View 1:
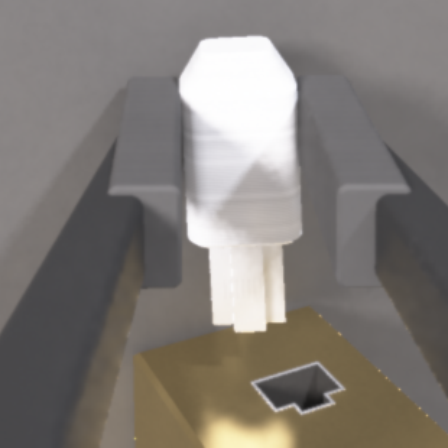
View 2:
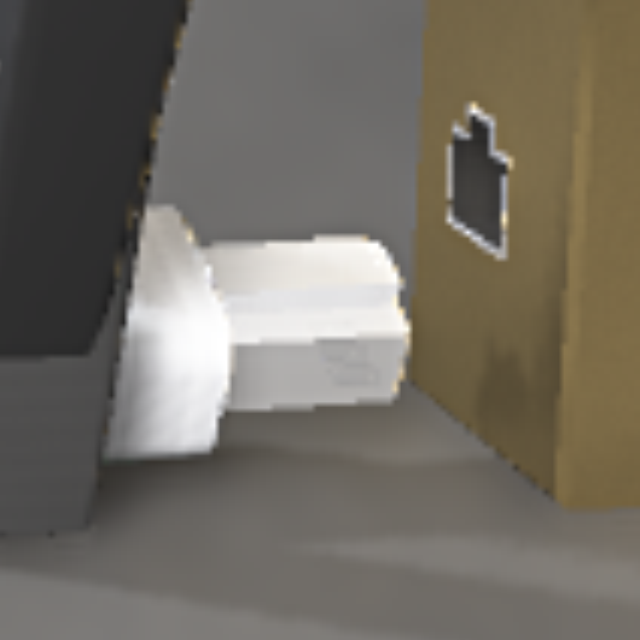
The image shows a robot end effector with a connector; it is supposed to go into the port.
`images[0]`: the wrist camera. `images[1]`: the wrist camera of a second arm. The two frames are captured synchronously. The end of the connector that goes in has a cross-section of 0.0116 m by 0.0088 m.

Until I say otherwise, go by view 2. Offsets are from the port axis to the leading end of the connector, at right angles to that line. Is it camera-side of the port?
Yes.
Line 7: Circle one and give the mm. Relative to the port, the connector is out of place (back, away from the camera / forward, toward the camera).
Forward, toward the camera, 2.0 mm
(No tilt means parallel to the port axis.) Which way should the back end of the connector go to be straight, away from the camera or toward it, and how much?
Away from the camera, 2 degrees.
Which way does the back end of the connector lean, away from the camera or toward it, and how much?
Toward the camera, 2 degrees.
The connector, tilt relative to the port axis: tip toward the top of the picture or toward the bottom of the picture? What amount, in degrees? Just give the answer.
Up, 1 degree
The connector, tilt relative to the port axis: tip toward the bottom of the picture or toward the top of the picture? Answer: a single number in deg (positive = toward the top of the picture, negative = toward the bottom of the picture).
1
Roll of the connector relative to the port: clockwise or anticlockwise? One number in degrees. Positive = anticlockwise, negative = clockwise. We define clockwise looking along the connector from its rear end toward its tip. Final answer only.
-25
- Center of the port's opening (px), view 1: (297, 385)
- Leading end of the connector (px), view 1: (247, 312)
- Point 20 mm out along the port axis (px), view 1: (297, 267)
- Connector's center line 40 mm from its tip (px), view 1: (236, 79)
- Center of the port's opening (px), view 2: (478, 191)
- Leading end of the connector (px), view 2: (380, 318)
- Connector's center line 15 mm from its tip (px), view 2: (193, 330)
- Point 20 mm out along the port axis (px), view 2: (228, 201)
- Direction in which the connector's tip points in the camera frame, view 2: [0.96, -0.08, 0.27]
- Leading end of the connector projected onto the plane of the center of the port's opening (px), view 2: (491, 312)
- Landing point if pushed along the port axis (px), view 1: (248, 362)
